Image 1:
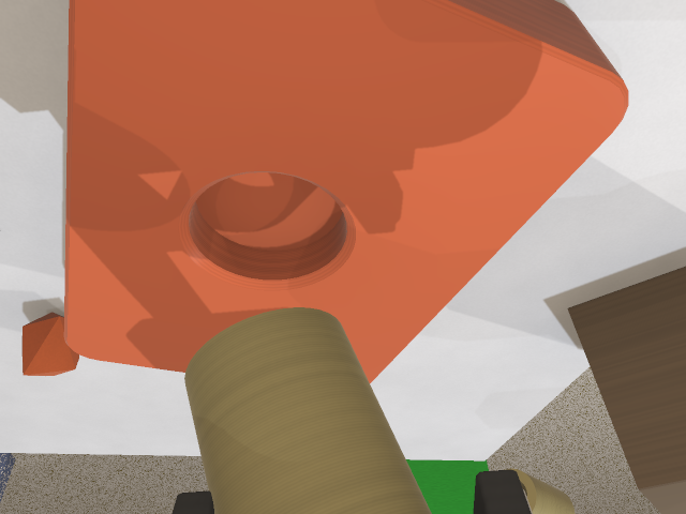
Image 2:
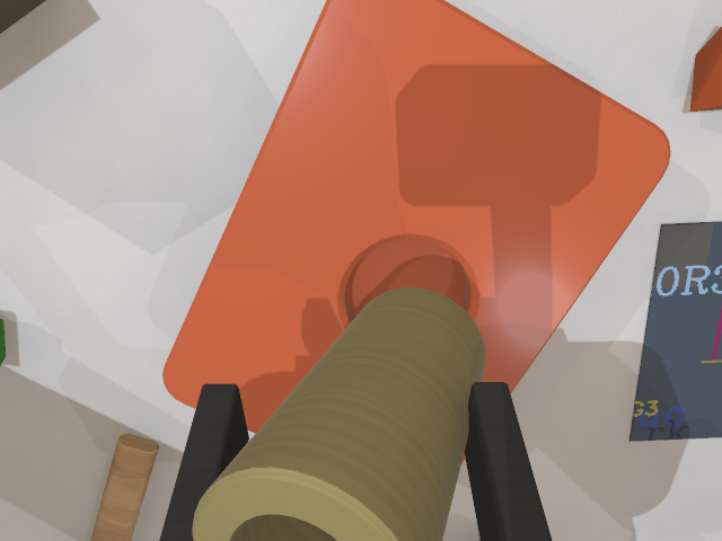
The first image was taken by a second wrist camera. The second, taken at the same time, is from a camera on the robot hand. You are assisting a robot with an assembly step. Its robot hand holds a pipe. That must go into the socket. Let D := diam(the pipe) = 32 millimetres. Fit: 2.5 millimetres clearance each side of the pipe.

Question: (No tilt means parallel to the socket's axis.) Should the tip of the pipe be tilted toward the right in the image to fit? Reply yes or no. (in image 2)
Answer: no
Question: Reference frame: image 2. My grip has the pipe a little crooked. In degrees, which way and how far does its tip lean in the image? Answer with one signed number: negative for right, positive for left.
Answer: -19°
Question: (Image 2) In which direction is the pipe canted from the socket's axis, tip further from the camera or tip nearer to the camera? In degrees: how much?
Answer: further, 5 degrees
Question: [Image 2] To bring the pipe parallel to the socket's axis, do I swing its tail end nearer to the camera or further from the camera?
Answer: further
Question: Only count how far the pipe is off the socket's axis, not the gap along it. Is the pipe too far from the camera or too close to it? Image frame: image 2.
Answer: Too close to the camera, by 1.1 mm.
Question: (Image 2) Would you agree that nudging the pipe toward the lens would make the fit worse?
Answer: Yes
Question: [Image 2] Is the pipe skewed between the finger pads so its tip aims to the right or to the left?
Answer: right
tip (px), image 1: [268, 360]
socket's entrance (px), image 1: [268, 238]
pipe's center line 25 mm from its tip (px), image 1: [311, 484]
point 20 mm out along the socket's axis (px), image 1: [264, 309]
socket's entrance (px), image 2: [408, 302]
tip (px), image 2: [416, 351]
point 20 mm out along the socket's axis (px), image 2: [415, 333]
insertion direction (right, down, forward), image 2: [-0.01, -0.34, 0.94]
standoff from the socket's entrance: 31.7 mm
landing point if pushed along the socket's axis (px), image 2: [404, 299]
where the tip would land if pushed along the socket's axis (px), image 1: [274, 240]
